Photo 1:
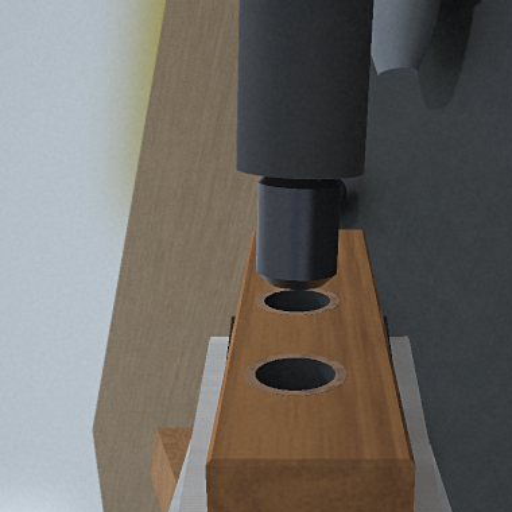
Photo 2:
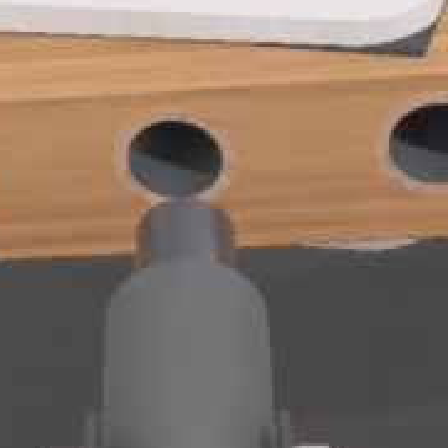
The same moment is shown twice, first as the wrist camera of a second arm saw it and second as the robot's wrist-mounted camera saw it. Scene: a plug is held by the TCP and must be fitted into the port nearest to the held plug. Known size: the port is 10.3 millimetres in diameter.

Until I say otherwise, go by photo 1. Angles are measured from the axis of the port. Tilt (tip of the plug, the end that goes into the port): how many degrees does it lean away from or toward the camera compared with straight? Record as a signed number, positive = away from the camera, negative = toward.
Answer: -4°

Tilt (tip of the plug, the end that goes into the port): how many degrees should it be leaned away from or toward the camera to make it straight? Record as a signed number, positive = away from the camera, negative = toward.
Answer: 4°

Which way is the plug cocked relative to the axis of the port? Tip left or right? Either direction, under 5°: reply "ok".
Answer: ok

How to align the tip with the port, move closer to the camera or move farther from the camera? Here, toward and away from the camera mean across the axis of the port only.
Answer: closer

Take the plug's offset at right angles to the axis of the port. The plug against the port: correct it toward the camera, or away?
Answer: toward the camera
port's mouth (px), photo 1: [295, 373]
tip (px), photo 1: [296, 282]
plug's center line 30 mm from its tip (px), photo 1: [305, 32]
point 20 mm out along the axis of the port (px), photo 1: [294, 221]
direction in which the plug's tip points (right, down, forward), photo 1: [-0.04, 0.96, 0.28]
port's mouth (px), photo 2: [174, 159]
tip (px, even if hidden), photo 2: [185, 226]
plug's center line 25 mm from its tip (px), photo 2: [188, 401]
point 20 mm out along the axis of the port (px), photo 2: [159, 278]
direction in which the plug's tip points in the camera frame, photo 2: [-0.01, -0.72, 0.70]
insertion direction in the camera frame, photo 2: [0.07, -0.69, 0.72]
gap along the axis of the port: 12 mm
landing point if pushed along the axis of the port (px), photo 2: [193, 159]
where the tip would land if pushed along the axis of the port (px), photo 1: [296, 367]

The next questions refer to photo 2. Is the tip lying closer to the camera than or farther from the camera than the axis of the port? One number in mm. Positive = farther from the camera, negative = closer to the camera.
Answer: 0
